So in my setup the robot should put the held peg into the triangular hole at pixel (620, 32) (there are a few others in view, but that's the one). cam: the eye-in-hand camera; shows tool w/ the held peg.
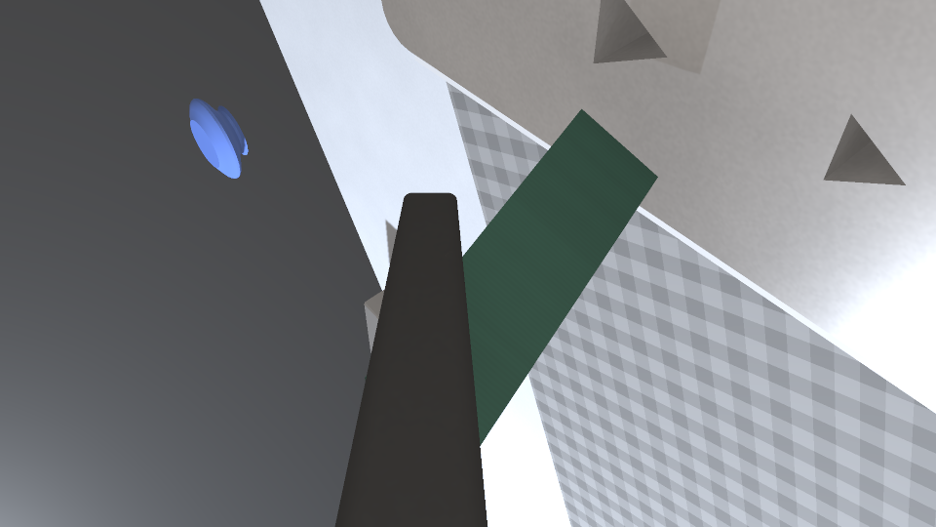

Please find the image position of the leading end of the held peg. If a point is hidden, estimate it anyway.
(607, 153)
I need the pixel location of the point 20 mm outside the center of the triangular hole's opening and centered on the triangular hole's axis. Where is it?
(506, 95)
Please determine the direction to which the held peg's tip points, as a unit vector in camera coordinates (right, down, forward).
[0.53, -0.66, 0.53]
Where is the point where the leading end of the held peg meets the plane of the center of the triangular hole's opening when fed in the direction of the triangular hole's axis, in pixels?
(651, 124)
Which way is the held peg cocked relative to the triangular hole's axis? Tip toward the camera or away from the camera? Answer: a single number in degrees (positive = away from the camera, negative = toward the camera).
9
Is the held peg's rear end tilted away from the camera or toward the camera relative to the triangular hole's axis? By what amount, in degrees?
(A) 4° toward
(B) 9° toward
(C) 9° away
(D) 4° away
B
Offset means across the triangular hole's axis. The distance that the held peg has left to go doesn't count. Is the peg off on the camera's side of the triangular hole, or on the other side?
the other side
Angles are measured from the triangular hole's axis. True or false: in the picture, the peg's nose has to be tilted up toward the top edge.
False
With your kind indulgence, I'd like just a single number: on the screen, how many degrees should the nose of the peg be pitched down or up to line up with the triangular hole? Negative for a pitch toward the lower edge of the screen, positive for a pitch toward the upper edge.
-14°
